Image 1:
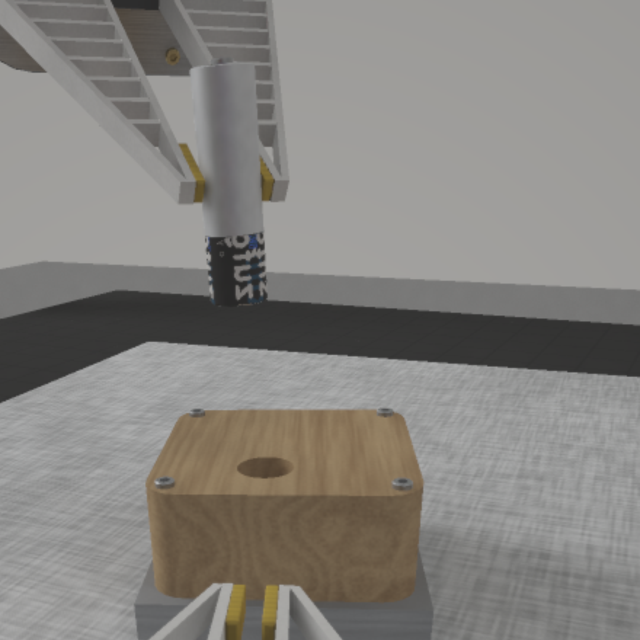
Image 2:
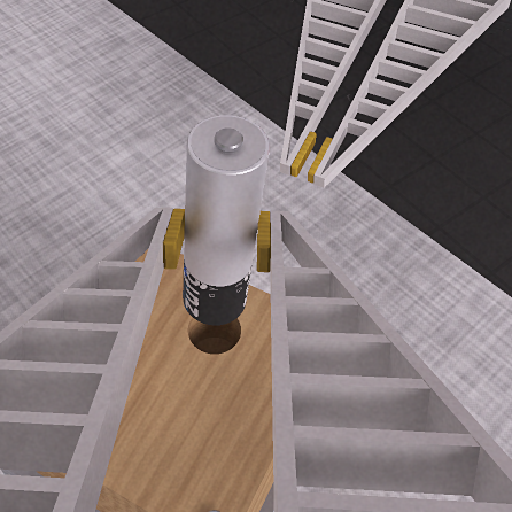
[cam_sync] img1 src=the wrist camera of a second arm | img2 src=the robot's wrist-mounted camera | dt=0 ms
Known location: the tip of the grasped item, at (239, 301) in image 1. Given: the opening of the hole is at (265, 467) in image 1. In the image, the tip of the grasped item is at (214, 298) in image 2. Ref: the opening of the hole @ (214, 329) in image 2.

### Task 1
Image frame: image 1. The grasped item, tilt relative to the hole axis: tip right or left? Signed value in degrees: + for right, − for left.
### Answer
+2
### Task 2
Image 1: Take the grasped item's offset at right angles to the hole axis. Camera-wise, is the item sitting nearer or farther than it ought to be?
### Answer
farther
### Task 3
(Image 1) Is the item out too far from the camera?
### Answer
Yes
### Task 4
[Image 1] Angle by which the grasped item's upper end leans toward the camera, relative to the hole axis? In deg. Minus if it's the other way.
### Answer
+1
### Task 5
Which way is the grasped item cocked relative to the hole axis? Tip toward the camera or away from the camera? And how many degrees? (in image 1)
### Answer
1° away
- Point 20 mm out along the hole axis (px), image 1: (264, 391)
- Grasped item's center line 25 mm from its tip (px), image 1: (231, 191)
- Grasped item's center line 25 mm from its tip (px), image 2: (220, 230)
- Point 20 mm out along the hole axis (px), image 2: (214, 290)
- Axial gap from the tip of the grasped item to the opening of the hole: 39.5 mm
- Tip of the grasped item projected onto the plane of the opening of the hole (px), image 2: (214, 377)
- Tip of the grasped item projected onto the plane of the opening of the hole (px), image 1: (243, 450)
